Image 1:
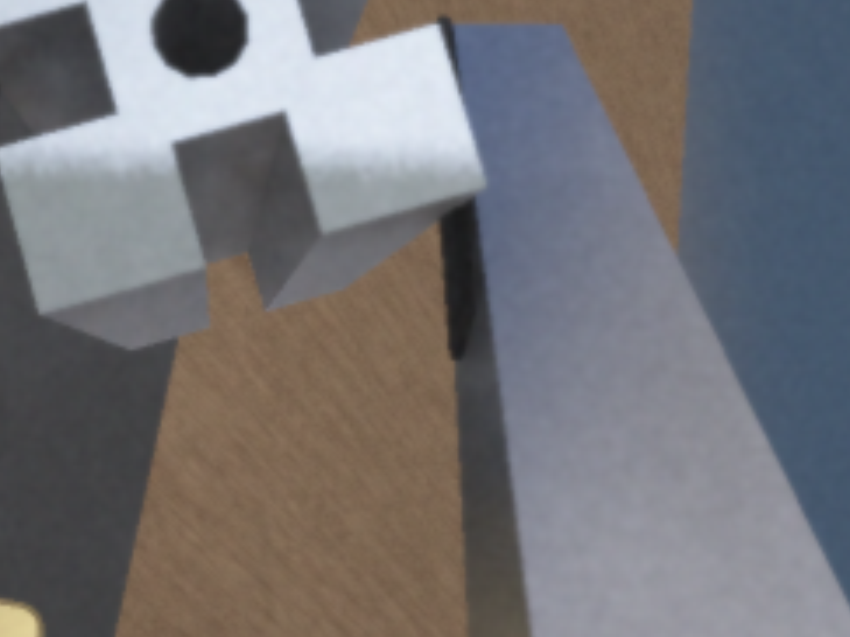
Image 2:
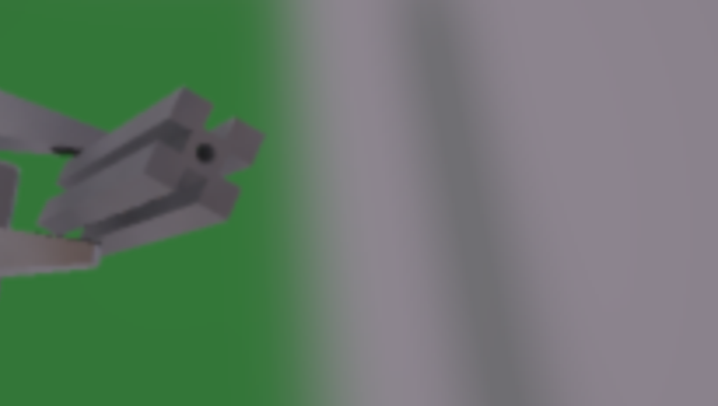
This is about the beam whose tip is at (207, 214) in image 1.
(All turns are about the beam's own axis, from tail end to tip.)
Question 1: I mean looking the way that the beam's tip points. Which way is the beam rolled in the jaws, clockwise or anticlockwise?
anticlockwise
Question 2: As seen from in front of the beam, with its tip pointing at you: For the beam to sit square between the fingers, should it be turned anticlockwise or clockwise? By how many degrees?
16° anticlockwise
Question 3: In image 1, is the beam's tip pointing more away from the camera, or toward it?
away
